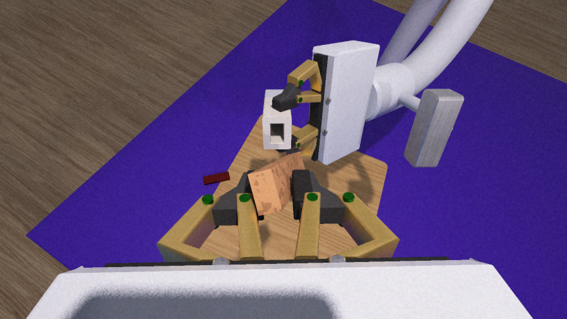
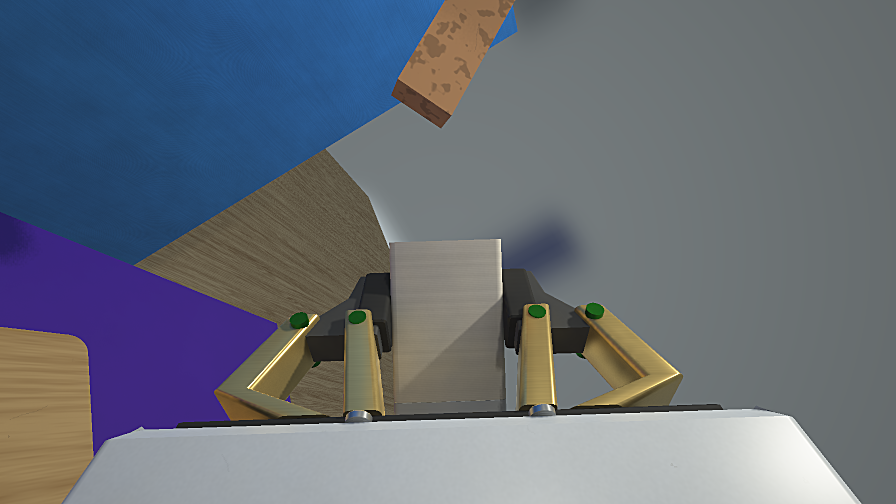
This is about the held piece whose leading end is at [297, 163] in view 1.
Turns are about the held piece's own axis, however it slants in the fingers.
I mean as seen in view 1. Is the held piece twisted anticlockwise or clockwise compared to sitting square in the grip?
anticlockwise
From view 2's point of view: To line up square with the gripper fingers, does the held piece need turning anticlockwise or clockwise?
anticlockwise
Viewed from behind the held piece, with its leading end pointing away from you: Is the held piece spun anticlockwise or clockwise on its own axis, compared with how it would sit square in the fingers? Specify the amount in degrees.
anticlockwise, 14.4°
